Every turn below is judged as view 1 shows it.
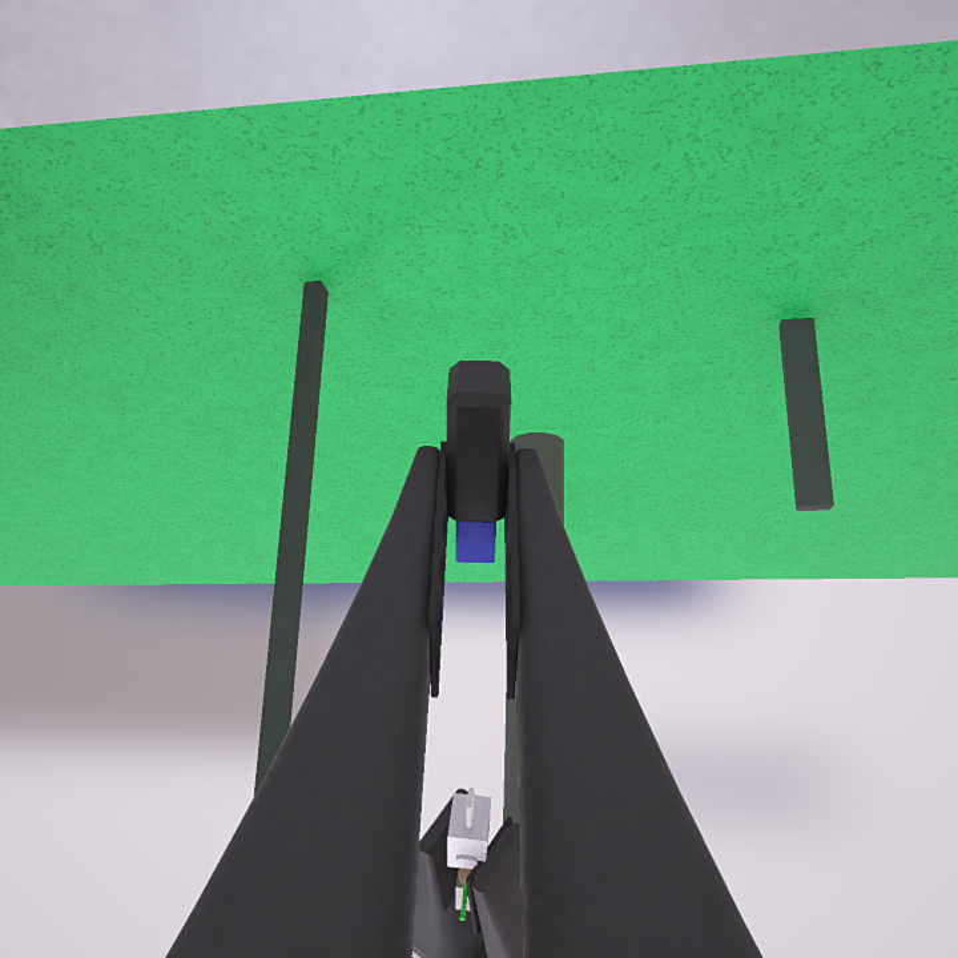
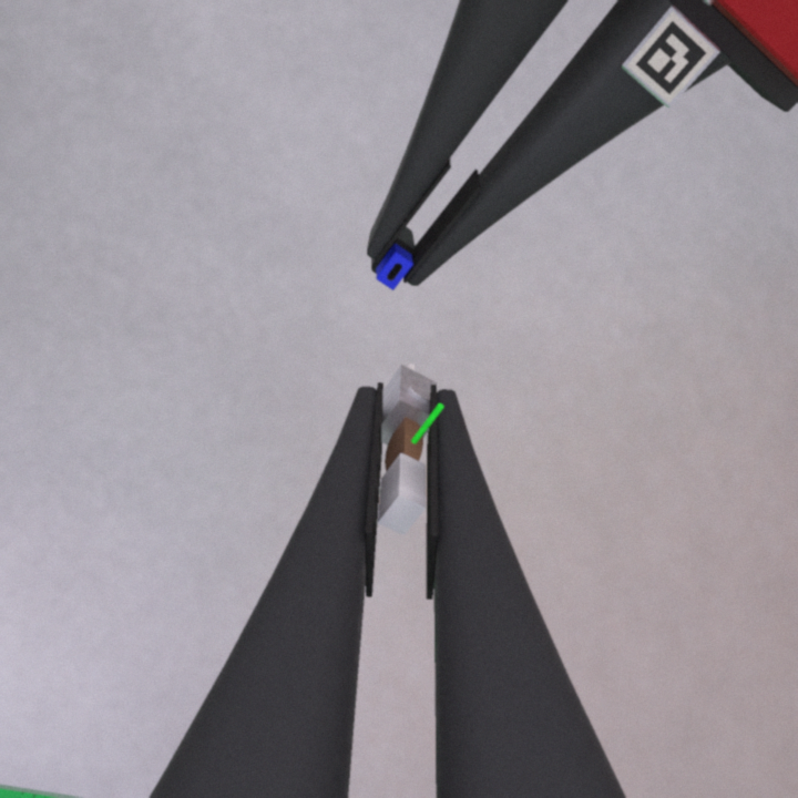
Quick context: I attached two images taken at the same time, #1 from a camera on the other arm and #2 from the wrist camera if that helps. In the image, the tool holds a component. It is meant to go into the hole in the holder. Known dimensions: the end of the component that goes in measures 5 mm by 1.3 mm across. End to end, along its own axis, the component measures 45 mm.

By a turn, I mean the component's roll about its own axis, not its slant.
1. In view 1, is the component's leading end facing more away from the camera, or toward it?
toward

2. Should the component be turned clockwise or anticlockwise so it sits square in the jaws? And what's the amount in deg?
clockwise, 29°

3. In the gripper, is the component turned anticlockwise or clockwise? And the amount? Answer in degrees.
anticlockwise, 29°
